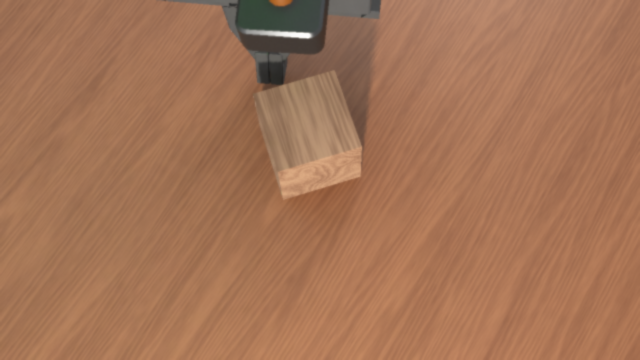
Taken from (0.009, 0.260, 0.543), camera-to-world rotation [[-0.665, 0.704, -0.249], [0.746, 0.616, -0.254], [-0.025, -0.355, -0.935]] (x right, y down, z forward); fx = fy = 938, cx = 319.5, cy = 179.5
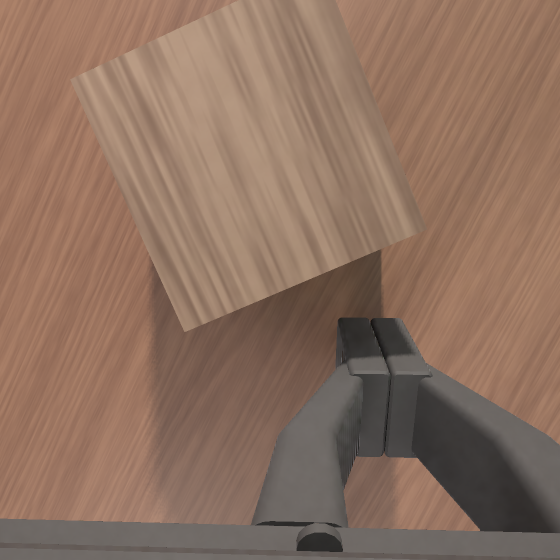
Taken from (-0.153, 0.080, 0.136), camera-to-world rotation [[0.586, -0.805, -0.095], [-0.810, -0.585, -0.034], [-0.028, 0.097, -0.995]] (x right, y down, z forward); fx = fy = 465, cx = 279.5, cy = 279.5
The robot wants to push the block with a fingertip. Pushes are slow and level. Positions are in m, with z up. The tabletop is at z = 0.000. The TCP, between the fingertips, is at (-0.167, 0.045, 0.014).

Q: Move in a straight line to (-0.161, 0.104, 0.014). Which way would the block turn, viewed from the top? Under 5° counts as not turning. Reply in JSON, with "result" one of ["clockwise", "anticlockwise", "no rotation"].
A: {"result": "clockwise"}
